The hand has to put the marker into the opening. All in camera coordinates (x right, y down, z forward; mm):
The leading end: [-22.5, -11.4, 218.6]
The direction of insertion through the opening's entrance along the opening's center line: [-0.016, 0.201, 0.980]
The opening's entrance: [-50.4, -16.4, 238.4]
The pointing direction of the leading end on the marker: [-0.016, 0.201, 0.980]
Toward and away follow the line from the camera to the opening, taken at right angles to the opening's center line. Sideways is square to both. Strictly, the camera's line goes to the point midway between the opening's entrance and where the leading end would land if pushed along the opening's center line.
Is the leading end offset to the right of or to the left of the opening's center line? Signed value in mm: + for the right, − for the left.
19.9
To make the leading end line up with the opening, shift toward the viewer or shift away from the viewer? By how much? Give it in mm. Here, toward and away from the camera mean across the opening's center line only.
Away, 21.1 mm
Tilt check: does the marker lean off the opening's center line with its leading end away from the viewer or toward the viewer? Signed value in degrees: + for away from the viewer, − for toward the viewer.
0
